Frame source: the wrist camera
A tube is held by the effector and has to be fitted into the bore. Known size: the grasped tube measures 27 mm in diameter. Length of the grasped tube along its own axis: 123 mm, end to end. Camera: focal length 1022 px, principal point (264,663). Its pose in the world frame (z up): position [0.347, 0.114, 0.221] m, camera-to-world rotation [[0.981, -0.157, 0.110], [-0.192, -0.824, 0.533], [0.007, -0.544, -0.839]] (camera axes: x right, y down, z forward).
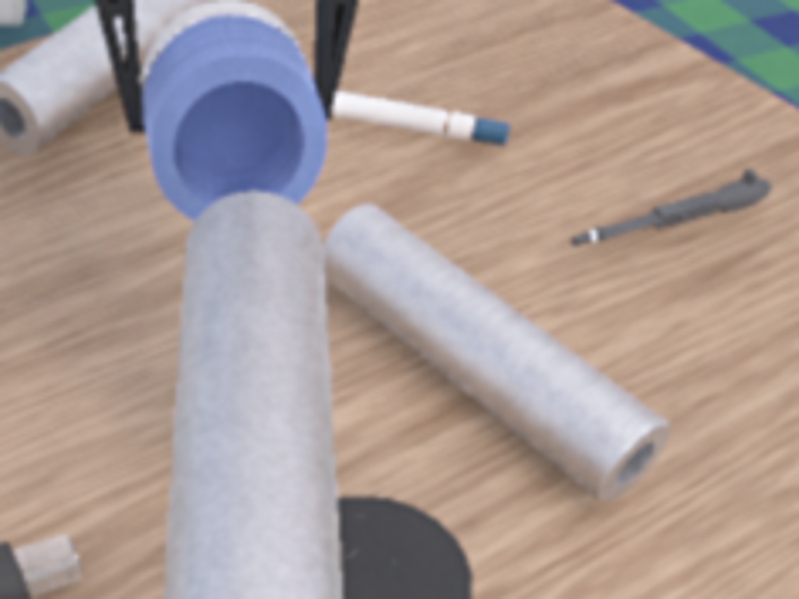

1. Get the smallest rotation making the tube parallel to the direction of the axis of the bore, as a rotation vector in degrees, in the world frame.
[0, 0, 9]
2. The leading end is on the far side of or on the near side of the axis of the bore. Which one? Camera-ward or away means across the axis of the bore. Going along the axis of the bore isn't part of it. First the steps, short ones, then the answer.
Leading end at (254,256), bore at (239,149)
Gap along the axis ≈ 29.5 mm
Pushed straight in, it lands at (233,172)
Its miss has a component of 20.1 px to the far side
Scale that way ≈ 4.53 px/mm
Offset = 20.1 / 4.53 = 4.4 mm
Answer: Far side
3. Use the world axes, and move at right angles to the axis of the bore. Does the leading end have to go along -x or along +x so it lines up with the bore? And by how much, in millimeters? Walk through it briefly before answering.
Move right ≈ 2.5 mm, along [0.97, -0.03, 0.22]
Move to the far side ≈ -4.4 mm, along [0.22, -0.02, -0.98]
x: 2.5 × 0.97 + -4.4 × 0.22 = 1.5 mm
Answer: +x, 1.5 mm
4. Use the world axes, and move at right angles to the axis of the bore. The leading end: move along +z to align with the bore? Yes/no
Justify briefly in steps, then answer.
Move right ≈ 2.5 mm, along [0.97, -0.03, 0.22]
Move to the far side ≈ -4.4 mm, along [0.22, -0.02, -0.98]
z: 2.5 × 0.22 + -4.4 × -0.98 = 4.9 mm
Answer: Yes
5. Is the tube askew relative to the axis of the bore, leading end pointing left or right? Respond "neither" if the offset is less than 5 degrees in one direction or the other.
Right
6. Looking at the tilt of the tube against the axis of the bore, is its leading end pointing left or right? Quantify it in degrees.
Right, 9 degrees
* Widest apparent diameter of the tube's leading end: 137 px
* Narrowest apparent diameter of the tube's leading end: 121 px
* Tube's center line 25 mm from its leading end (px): (253,339)
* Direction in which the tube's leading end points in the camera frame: [0.00, -0.83, 0.55]
